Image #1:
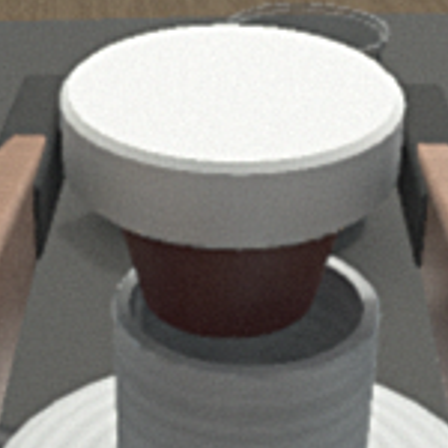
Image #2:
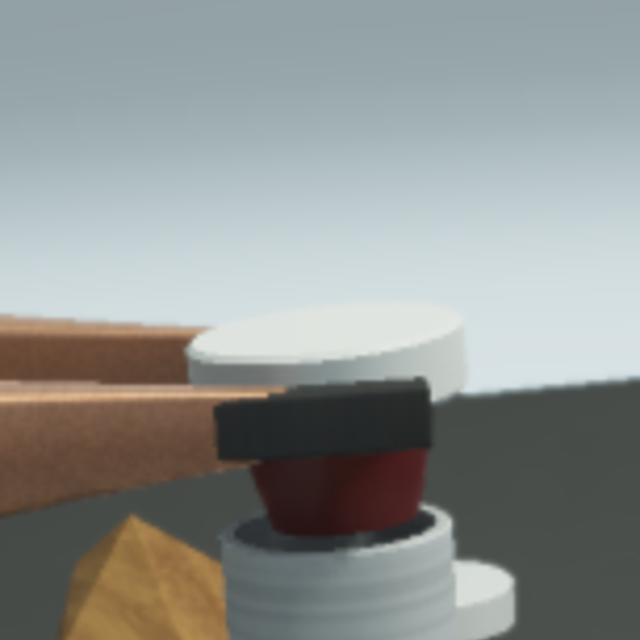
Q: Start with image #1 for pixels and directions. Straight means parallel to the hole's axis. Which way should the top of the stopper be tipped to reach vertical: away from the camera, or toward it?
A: away
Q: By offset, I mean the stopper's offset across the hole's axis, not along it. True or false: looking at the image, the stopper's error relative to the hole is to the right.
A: False
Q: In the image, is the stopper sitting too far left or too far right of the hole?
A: Left
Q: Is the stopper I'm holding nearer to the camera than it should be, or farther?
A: It's farther than it should be.
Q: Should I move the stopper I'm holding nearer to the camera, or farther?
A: I should move it nearer.
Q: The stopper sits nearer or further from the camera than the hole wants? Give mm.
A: Further, 2 mm.
